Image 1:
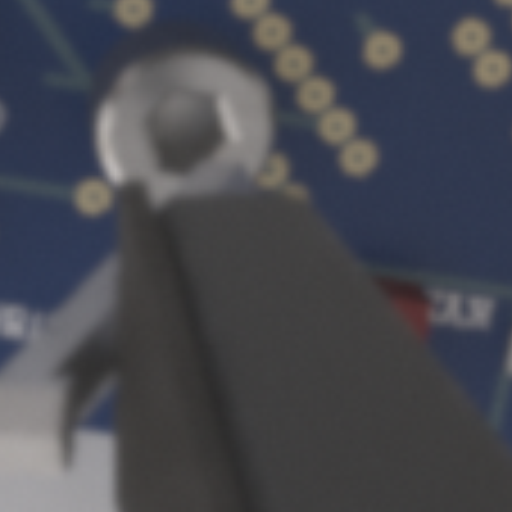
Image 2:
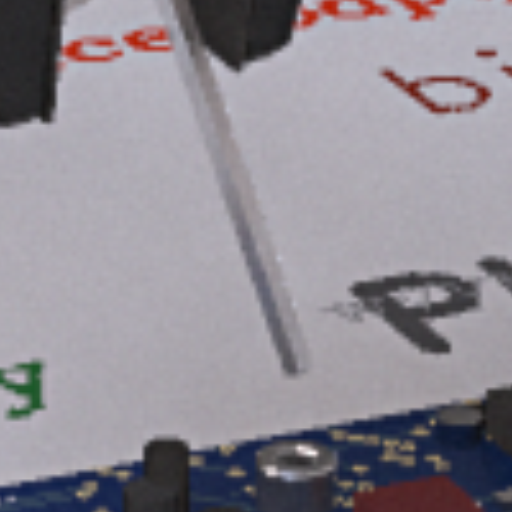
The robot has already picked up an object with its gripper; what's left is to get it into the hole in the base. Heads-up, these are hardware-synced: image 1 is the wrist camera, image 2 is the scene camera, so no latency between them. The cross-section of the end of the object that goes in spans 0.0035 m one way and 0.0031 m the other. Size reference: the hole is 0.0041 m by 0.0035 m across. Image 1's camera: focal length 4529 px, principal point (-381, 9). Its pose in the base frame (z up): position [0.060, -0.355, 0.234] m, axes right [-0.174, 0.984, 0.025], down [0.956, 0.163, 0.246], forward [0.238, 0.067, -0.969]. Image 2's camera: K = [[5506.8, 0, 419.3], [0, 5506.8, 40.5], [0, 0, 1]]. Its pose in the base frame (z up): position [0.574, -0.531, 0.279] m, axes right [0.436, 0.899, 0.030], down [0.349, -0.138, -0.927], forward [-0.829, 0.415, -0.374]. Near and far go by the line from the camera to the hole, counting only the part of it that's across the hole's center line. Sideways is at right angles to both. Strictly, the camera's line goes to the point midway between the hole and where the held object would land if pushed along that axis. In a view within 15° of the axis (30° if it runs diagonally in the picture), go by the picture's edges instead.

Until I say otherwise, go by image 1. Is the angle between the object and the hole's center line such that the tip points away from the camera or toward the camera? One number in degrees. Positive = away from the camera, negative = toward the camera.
14.4
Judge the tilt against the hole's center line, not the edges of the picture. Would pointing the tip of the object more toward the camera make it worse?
No
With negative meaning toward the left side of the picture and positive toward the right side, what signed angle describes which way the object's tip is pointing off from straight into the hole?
+11.6°
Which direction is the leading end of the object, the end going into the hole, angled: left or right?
right
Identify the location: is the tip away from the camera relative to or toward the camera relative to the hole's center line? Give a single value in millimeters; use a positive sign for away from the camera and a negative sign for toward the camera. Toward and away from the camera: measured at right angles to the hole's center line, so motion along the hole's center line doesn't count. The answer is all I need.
0.1
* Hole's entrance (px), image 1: (189, 133)
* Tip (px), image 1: (223, 193)
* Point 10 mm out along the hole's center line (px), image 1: (221, 193)
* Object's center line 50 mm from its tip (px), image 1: (19, 422)
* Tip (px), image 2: (299, 369)
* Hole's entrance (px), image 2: (296, 456)
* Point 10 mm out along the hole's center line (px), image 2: (298, 368)
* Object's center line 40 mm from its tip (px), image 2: (183, 33)
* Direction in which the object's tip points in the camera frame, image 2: [0.28, 0.86, 0.43]
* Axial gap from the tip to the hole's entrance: 9.9 mm
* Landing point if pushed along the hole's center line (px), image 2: (297, 456)
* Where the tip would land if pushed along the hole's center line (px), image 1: (191, 134)
